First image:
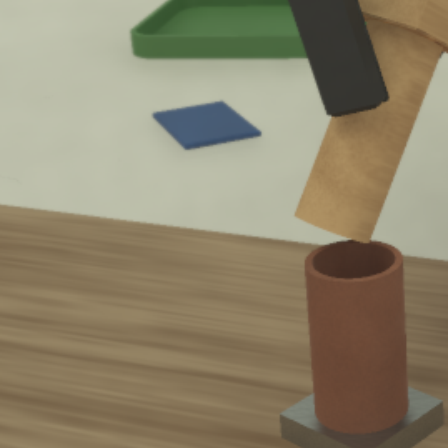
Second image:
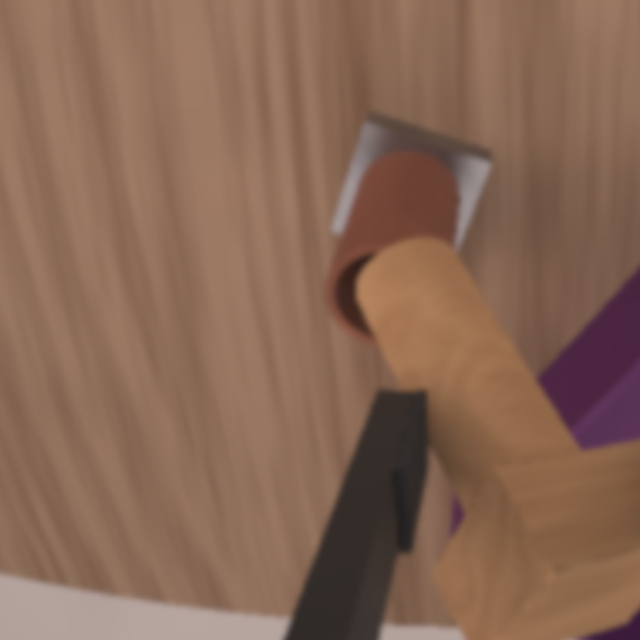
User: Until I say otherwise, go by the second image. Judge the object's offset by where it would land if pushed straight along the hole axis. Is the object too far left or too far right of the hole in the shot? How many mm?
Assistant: Right, 2.8 mm

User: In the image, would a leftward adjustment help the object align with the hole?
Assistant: Yes

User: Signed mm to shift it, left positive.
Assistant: 2.8 mm

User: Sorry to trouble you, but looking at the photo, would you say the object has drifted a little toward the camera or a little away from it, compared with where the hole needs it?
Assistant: toward

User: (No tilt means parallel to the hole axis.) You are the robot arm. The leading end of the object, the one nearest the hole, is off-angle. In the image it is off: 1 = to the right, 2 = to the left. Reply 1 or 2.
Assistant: 2

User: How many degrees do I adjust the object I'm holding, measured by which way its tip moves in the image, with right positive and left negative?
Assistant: 29°

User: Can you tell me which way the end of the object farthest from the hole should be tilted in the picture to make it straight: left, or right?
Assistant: Left

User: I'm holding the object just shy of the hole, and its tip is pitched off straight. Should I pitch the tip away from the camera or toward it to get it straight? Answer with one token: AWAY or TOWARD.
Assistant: AWAY
